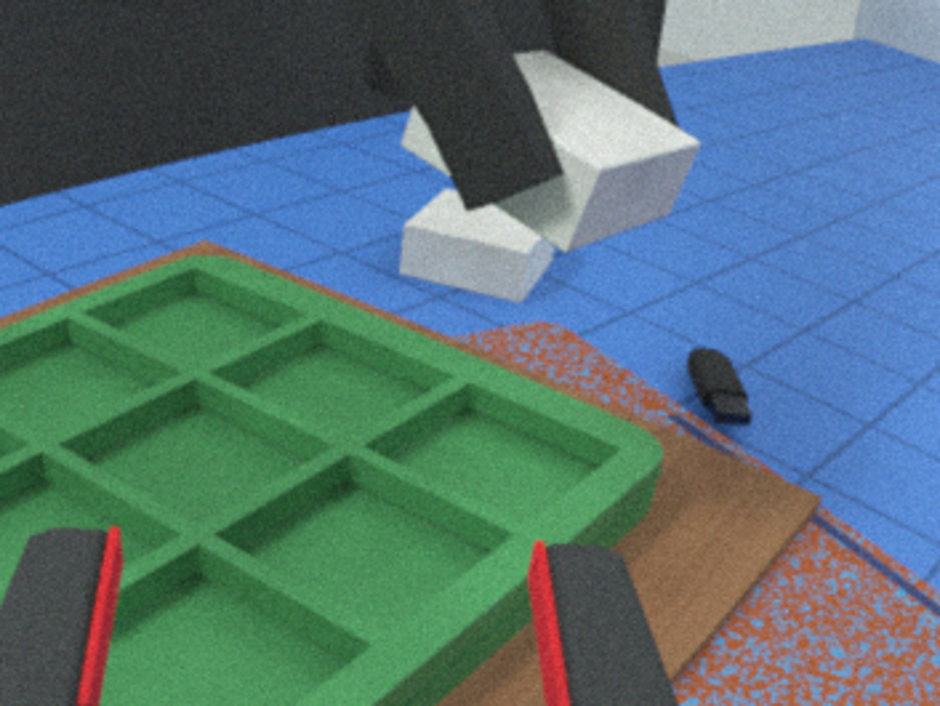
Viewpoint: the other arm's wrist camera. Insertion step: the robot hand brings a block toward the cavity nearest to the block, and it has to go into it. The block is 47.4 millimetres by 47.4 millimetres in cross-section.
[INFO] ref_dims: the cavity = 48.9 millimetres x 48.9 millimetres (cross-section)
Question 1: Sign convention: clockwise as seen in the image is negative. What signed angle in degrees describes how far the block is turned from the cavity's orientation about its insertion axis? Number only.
-3.1

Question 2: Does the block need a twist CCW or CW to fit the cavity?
It needs a 3.1° twist CCW.

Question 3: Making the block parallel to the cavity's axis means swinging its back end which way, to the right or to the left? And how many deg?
left, 12.0 degrees

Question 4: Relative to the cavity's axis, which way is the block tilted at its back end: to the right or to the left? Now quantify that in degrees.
right, 12.0 degrees

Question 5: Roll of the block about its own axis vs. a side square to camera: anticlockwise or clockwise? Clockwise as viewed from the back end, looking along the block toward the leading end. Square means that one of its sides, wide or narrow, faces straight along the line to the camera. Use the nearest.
clockwise

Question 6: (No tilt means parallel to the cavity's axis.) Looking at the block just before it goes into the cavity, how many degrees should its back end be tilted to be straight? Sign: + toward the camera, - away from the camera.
-5.1°

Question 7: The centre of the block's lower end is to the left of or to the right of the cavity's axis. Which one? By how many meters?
right, 0.0006 m

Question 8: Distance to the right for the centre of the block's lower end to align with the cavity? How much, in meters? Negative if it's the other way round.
-0.0006

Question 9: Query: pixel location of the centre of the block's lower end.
(539, 181)

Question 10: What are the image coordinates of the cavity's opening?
(495, 447)

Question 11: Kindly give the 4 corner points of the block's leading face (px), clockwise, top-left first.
(403, 147), (517, 122), (665, 215), (564, 252)

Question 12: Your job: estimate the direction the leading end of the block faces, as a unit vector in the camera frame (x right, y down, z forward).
[-0.26, 0.73, 0.64]

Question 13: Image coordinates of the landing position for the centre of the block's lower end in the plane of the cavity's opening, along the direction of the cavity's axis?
(498, 445)

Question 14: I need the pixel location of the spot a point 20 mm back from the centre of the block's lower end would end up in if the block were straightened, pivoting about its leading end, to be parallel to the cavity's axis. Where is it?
(550, 98)
